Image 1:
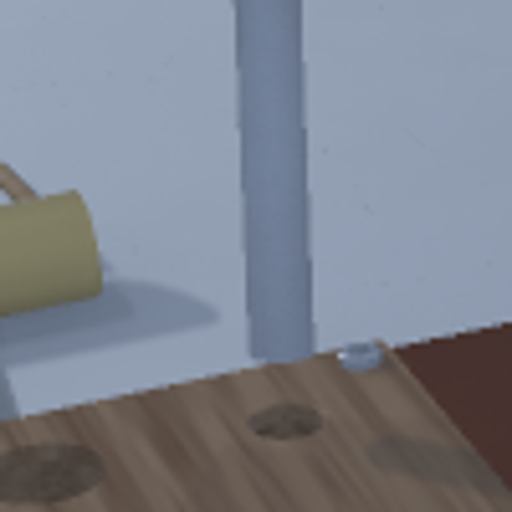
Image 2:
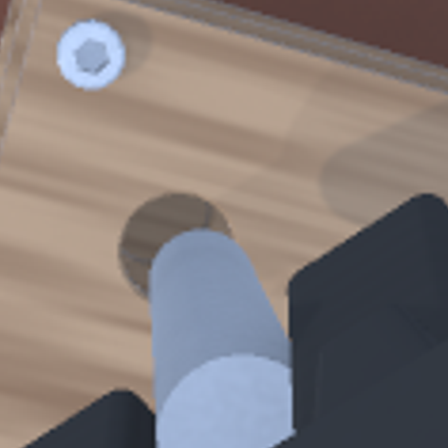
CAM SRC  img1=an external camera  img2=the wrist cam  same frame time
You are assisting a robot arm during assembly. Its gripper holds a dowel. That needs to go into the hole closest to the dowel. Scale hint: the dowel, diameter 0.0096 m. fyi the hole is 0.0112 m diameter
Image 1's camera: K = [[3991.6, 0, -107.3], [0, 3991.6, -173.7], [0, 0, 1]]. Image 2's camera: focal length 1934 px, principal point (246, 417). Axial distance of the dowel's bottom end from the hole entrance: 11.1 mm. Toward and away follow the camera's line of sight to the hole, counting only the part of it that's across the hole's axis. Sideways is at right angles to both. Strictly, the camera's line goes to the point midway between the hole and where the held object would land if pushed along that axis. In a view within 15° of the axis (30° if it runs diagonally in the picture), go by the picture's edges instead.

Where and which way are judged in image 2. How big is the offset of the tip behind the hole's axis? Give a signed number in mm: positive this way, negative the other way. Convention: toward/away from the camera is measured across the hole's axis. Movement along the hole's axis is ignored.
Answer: 0

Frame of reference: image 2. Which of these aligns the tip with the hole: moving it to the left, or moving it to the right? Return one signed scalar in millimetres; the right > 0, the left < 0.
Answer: 0

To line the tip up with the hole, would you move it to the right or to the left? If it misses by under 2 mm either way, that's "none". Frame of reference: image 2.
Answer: none

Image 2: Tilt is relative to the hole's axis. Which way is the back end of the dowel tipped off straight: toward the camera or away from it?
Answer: The back end is tipped toward the camera.

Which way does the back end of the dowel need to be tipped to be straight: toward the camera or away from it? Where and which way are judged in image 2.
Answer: The back end needs to be tipped away from the camera.

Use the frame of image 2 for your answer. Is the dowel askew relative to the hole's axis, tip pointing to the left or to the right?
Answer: right

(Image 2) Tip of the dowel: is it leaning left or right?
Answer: Right.
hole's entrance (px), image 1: (287, 420)
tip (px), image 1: (281, 353)
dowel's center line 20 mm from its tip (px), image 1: (276, 220)
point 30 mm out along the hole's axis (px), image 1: (268, 234)
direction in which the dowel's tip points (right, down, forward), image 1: [0.05, 0.99, 0.14]
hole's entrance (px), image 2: (178, 250)
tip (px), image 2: (201, 281)
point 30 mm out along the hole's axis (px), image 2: (230, 341)
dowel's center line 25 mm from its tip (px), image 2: (211, 321)
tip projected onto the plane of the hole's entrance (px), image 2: (184, 251)
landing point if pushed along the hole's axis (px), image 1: (288, 421)

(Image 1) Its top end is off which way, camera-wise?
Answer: Away from the camera.

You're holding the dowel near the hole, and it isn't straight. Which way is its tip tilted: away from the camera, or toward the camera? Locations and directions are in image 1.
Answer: toward
